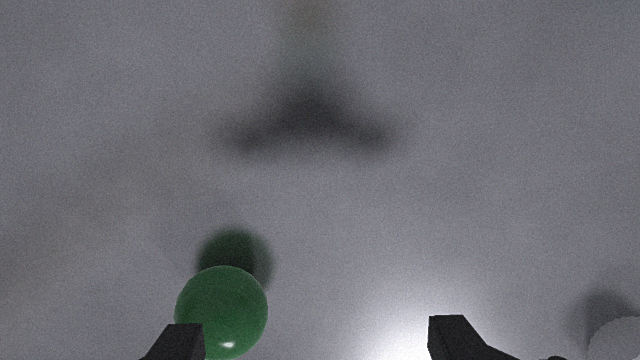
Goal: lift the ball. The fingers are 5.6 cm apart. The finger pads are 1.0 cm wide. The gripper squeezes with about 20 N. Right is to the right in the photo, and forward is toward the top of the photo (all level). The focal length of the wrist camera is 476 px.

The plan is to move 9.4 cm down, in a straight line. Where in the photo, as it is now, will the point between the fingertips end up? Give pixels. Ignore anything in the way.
(312, 198)

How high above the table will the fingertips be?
-0.9 cm

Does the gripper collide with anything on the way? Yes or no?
Yes
